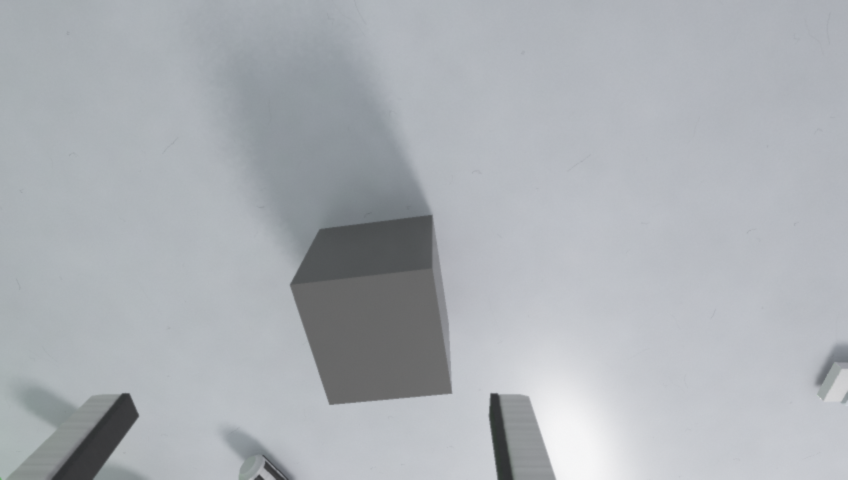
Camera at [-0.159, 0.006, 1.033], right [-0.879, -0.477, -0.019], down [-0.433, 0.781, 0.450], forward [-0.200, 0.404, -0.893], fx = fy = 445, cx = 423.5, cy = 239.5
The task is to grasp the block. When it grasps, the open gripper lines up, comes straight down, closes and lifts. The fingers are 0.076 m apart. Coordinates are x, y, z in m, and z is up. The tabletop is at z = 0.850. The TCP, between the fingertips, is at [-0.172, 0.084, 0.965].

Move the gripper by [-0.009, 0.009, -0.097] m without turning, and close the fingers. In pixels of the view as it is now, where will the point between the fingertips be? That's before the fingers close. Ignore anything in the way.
[379, 244]

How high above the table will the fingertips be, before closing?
0.018 m

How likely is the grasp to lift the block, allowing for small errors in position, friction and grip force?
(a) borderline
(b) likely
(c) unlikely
b

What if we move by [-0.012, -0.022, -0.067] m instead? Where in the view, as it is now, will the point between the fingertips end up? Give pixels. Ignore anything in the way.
[418, 219]

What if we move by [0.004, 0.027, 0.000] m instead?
[249, 470]
